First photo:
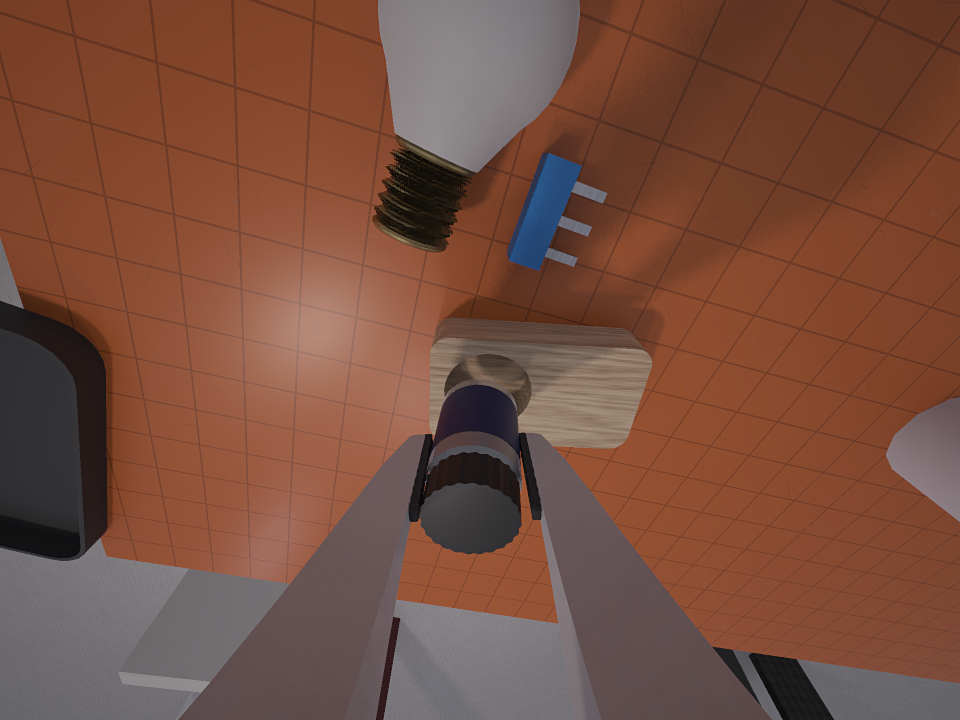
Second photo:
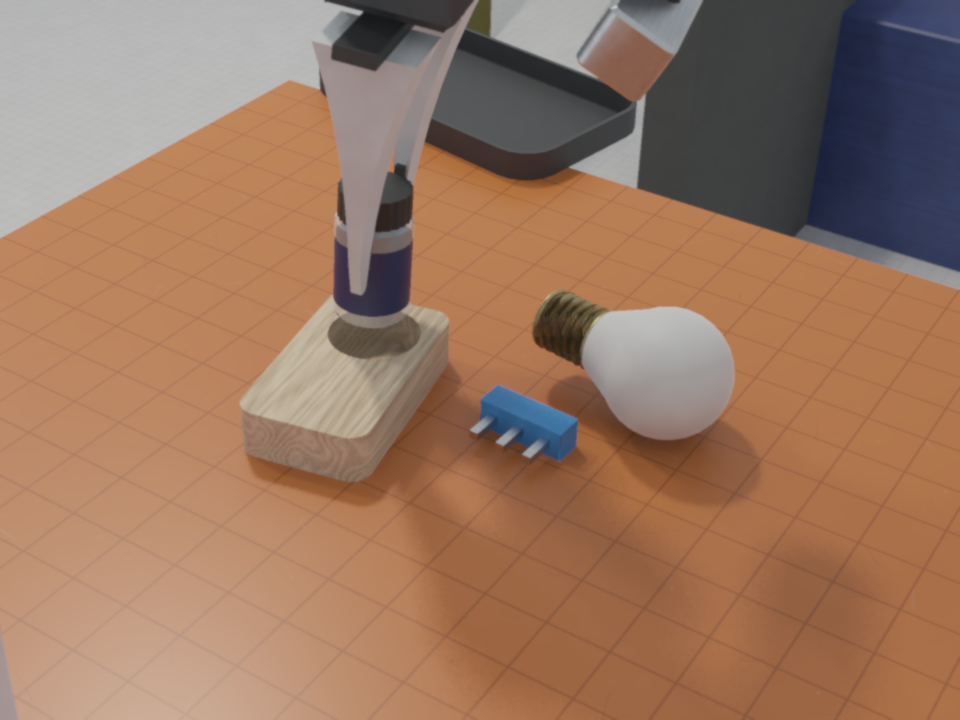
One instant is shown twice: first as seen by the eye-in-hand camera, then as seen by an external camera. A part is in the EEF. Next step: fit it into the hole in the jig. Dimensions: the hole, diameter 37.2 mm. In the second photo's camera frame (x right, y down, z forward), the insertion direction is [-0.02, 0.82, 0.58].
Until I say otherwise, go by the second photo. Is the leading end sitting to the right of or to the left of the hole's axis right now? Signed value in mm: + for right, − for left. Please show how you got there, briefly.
Leading end at (371,310), hole at (374,332)
Gap along the axis ≈ 7.8 mm
Pushed straight in, it lands at (371,327)
Its miss has a component of 2.7 px left
Scale that way ≈ 2.51 px/mm
Offset = 2.7 / 2.51 = 1.1 mm
So: -1.1

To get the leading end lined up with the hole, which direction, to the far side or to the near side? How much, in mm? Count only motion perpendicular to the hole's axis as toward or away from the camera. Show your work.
The second photo: leading end at (371,310), hole at (374,332)
The first photo: leading end at (479,408), hole at (487,392)
Let g be the gap along the axis, d the offset away from the second photo's camera, and s the offset to the right in the second photo
s ≈ -1.1 mm
In the second photo it looks 8.8 mm out along the axis: 0.83 g + 0.56 d = 8.8
In the first photo it looks -3.6 mm across the axis (right is positive): -0.95 d - 0.32 s = -3.6
Solving: g = 7.8 mm, d = 4.2 mm
So: 4.2 mm to the near side

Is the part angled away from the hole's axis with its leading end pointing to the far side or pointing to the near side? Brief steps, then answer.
If it were straight, the part would be seen about 57° from end-on
It's seen about 59° from end-on
Its rear end leans 59 - 57 = 2° to the far side, so its leading end points to the near side
So: near side
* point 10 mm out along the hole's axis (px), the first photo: (488,406)
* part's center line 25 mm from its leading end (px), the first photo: (476,449)
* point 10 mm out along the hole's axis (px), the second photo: (373,311)
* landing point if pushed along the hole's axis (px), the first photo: (479,397)
